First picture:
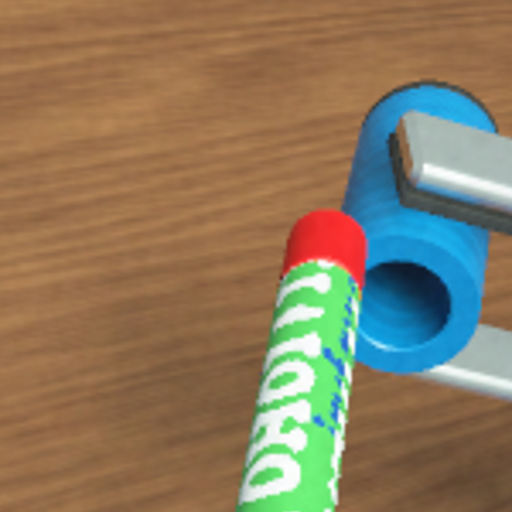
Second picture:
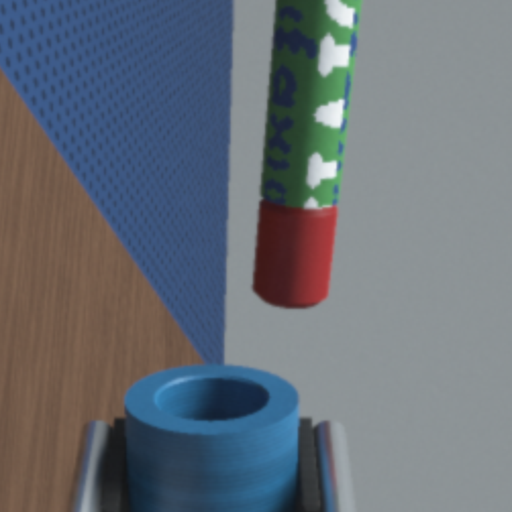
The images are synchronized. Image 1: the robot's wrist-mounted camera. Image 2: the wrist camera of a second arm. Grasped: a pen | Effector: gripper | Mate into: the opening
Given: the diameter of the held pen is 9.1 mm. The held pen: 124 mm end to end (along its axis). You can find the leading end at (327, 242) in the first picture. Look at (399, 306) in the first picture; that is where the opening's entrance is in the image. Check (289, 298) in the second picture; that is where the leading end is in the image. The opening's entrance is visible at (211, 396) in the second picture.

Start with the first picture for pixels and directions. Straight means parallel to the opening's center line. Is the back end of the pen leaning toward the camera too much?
Yes
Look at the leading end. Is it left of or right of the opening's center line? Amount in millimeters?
Left, 9.8 mm
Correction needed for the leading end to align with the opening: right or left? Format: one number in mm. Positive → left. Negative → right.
-9.8
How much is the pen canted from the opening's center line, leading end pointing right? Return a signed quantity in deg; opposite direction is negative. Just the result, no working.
-3
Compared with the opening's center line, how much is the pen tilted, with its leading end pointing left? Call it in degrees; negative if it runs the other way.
3
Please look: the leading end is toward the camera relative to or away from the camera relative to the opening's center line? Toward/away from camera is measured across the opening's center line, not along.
Toward
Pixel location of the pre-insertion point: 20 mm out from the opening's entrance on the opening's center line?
(381, 406)
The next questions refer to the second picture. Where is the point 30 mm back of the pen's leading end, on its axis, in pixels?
(315, 38)
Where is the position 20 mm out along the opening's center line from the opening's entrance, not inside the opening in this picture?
(210, 221)
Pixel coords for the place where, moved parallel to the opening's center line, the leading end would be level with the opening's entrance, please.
(288, 356)
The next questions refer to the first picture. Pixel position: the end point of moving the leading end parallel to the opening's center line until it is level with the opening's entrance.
(336, 207)
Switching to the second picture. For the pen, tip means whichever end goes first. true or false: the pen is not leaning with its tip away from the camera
false
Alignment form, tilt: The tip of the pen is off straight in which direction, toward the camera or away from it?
The tip is off straight by 2° away from the camera.
